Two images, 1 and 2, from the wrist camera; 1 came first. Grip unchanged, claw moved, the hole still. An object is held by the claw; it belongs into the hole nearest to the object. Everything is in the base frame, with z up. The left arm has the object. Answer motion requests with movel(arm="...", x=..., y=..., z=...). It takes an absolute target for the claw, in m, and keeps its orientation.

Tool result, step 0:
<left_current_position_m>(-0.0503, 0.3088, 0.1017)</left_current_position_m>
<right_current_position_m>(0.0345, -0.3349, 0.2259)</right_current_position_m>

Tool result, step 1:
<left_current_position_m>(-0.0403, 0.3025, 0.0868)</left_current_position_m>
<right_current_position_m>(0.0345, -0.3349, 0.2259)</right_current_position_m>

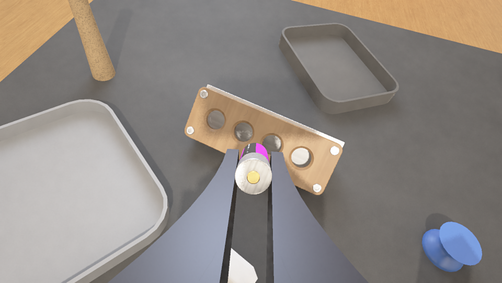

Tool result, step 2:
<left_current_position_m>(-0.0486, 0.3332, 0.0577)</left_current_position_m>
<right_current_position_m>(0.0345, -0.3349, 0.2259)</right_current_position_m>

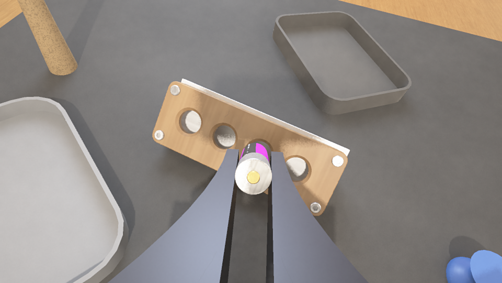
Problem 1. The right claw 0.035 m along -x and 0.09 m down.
movel(arm="right", x=-0.0005, y=-0.3349, z=0.1359)
